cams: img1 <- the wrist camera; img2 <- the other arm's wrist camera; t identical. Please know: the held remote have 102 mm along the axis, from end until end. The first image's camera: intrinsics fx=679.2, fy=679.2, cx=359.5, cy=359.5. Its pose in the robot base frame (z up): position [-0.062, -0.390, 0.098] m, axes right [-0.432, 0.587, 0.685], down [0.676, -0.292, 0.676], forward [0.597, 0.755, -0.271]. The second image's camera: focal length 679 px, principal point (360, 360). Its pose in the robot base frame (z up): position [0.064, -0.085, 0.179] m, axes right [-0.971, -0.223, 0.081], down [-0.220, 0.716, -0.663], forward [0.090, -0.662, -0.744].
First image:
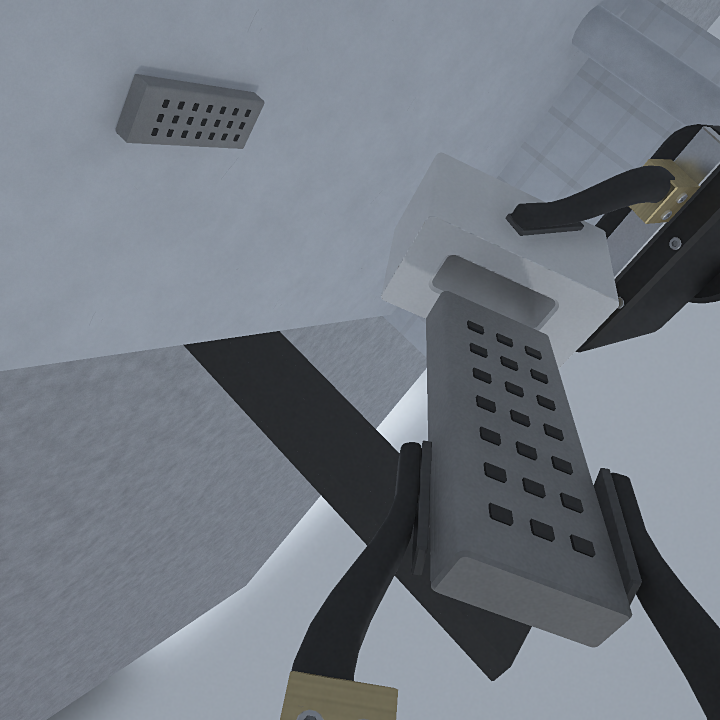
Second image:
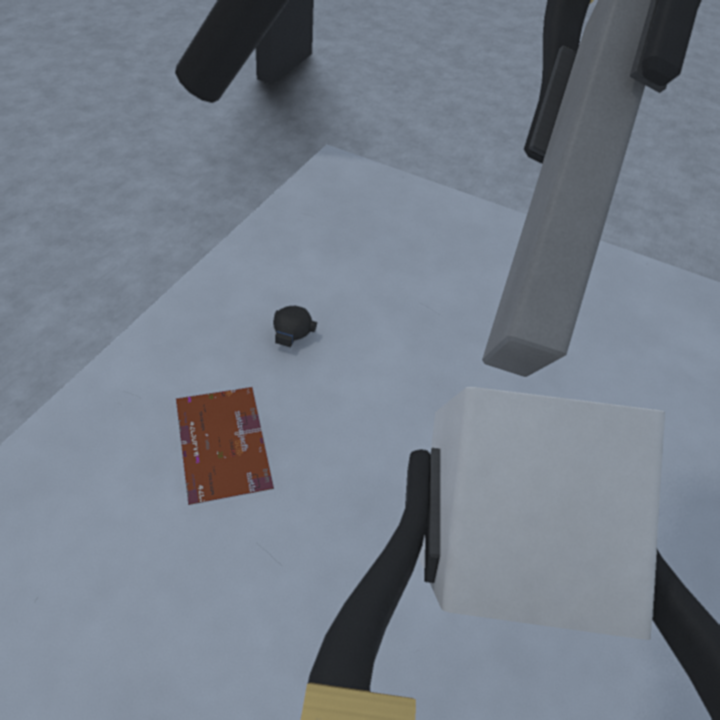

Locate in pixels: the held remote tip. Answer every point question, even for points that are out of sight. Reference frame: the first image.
(487, 328)
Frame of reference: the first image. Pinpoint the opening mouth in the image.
(493, 295)
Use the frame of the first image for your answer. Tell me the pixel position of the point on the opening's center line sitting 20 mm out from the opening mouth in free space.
(492, 336)
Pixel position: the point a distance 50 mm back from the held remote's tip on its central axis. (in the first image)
(503, 429)
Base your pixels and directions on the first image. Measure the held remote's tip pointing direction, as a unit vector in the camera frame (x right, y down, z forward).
[0.07, -0.56, 0.83]
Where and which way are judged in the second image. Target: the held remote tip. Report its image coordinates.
(518, 360)
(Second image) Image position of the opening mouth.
(530, 413)
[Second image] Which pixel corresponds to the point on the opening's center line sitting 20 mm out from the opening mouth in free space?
(538, 330)
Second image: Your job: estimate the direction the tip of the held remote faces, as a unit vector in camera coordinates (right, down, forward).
[-0.31, 0.94, -0.13]
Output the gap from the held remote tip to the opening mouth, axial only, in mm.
12 mm
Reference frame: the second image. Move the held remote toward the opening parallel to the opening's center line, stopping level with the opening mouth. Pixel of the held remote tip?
(513, 410)
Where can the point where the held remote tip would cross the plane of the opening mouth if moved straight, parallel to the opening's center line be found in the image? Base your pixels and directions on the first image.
(487, 304)
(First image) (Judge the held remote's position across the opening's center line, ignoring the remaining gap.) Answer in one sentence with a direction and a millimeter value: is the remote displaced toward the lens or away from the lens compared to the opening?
It is displaced 4 mm away from the lens.
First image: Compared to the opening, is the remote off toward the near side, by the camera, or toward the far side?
Toward the far side, 4 mm.
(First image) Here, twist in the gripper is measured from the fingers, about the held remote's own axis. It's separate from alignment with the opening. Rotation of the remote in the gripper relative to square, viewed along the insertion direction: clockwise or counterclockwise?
Clockwise
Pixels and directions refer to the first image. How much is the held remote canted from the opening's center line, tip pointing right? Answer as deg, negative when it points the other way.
-5.5
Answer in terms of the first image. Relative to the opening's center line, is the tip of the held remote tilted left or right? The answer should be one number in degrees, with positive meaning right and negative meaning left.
-5.5
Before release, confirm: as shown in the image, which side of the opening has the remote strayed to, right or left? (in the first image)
Left
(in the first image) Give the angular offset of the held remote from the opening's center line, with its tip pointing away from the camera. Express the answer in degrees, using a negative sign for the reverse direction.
9.6
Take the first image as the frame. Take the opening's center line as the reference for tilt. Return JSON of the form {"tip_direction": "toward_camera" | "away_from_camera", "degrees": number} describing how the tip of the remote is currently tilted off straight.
{"tip_direction": "away_from_camera", "degrees": 9.6}
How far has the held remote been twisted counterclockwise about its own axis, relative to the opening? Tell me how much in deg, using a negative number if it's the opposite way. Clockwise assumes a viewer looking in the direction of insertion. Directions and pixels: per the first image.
-0.1
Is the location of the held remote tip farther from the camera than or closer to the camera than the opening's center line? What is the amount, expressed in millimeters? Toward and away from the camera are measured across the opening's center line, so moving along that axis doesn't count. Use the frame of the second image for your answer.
Closer, 1 mm
